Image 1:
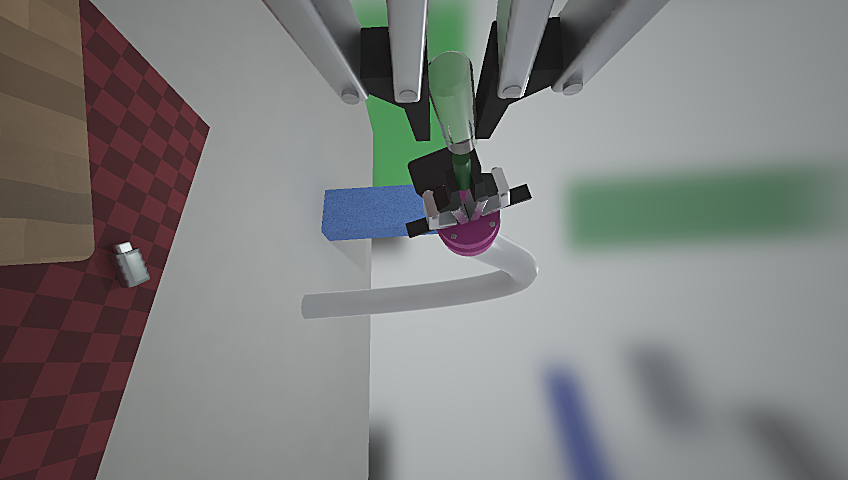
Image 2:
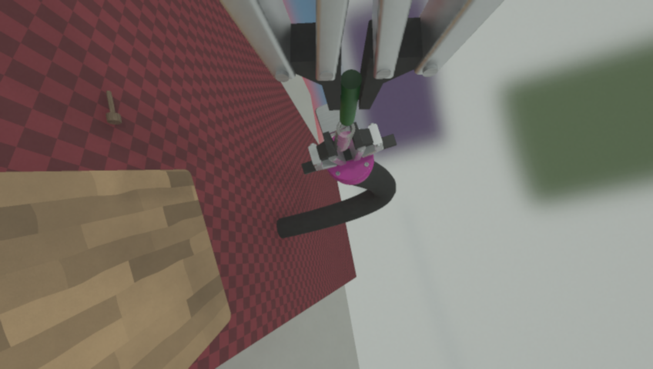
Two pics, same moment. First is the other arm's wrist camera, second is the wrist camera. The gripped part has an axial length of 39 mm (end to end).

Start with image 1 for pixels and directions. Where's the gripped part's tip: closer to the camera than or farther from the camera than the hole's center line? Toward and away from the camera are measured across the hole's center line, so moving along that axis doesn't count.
Farther
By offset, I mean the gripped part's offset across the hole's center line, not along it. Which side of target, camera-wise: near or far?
Far.
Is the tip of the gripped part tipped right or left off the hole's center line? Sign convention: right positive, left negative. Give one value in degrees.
+4
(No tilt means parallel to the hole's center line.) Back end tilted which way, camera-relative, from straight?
Toward the camera.
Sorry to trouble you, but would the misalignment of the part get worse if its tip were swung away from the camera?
Yes
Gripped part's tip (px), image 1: [461, 156]
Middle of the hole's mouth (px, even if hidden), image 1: [461, 138]
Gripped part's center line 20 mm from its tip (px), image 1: [462, 172]
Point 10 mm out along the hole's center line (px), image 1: [463, 148]
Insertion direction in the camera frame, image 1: [-0.23, -0.10, -0.97]
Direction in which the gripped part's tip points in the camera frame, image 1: [-0.17, -0.15, -0.97]
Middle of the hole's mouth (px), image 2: [345, 128]
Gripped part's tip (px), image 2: [346, 119]
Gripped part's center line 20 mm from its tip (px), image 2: [348, 102]
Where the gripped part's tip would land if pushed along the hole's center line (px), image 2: [343, 132]
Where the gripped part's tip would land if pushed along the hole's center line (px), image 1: [455, 134]
